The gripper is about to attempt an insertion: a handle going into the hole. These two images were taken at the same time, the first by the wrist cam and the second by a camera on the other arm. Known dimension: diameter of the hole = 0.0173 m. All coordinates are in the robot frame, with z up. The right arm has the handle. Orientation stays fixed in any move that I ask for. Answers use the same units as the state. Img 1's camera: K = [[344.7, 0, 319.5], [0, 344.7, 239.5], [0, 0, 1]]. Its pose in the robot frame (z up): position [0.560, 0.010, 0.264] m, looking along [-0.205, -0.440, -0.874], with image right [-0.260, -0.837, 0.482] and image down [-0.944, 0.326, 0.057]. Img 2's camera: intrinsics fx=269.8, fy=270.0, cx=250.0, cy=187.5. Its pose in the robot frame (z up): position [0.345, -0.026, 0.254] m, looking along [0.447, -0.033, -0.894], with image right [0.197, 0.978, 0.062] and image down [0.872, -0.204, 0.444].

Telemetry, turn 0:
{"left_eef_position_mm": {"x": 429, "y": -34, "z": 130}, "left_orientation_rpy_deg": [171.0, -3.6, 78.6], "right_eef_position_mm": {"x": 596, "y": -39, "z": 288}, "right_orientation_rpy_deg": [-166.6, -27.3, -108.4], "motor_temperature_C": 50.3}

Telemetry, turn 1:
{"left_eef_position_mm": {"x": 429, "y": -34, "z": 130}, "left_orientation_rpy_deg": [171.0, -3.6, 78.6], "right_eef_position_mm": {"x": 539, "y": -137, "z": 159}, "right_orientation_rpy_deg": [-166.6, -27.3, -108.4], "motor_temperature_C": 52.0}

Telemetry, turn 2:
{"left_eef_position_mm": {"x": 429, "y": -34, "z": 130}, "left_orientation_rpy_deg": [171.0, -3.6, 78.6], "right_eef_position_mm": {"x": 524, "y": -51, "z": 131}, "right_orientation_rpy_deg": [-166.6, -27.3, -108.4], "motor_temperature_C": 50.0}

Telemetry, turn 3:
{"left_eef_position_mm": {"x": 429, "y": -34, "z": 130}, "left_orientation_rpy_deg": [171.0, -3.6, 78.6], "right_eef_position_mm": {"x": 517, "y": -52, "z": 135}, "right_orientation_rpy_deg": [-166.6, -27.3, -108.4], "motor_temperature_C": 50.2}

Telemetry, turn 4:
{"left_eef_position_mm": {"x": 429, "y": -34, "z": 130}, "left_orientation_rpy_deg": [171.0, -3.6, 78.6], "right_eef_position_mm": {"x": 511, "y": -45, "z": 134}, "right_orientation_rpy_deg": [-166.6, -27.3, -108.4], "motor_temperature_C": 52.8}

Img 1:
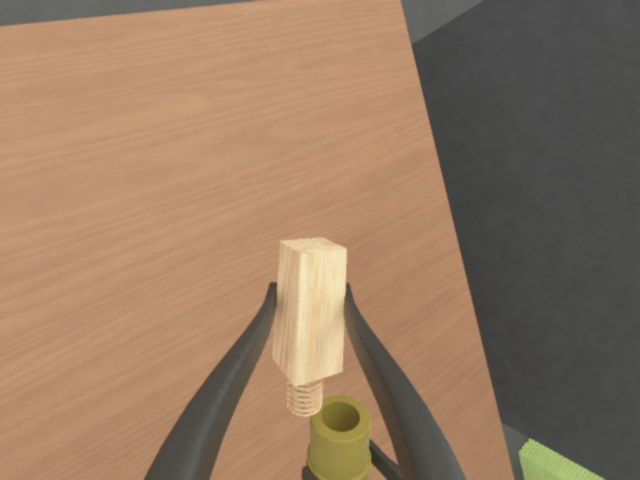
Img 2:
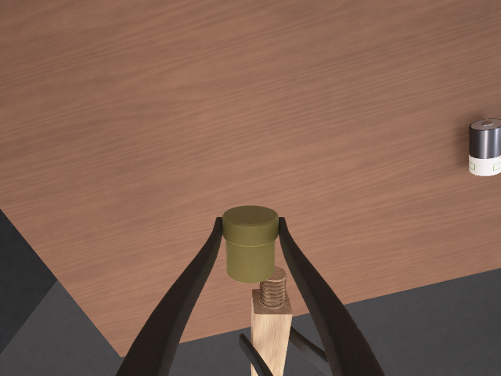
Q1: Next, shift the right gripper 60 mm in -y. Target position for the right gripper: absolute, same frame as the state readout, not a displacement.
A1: {"x": 511, "y": -105, "z": 134}

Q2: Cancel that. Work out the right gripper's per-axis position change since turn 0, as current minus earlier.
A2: {"x": -85, "y": -6, "z": -154}

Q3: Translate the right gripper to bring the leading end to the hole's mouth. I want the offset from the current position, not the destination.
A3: {"x": -11, "y": -12, "z": 6}
